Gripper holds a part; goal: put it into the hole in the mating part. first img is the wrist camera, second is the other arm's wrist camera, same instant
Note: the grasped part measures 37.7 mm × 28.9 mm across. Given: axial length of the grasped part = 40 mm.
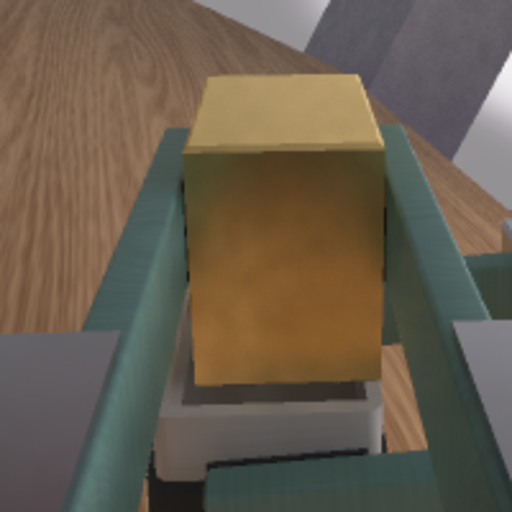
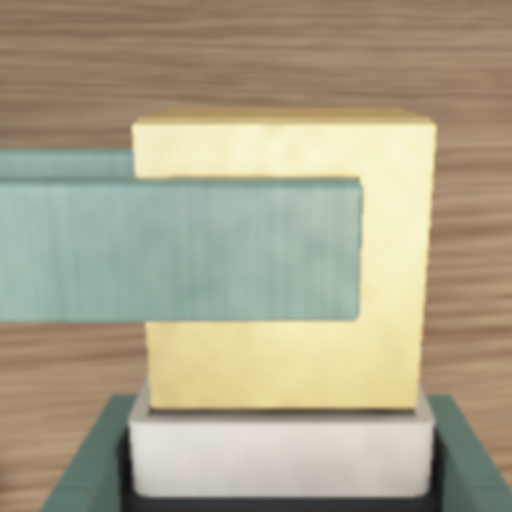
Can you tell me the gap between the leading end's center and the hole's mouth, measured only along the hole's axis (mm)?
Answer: 1.7
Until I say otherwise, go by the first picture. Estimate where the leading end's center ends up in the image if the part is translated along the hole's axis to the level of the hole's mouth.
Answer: x=287, y=325
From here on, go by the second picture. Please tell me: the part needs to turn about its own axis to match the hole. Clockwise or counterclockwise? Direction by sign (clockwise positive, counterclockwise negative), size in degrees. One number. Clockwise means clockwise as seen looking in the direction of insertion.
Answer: 0
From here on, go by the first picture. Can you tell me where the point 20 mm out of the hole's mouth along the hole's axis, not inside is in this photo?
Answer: x=266, y=226
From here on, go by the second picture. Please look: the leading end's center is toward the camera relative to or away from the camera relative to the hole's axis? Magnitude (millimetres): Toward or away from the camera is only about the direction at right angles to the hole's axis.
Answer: 3.3 mm toward
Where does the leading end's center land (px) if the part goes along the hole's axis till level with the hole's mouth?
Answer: x=283, y=384
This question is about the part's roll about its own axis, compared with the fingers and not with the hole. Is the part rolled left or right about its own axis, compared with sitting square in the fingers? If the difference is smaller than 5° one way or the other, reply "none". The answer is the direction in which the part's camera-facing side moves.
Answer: none
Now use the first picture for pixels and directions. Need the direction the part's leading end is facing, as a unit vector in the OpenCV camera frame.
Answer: [0.01, 0.96, 0.27]
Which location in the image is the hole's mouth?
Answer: x=269, y=327
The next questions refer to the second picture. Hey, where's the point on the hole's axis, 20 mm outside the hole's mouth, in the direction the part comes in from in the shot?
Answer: x=281, y=258
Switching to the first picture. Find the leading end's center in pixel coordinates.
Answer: x=287, y=317
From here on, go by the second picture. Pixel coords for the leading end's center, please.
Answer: x=283, y=374
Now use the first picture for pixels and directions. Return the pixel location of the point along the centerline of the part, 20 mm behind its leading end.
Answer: x=285, y=215
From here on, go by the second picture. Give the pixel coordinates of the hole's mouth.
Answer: x=281, y=376
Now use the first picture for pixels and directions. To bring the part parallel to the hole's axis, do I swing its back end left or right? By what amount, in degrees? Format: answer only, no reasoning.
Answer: 0°
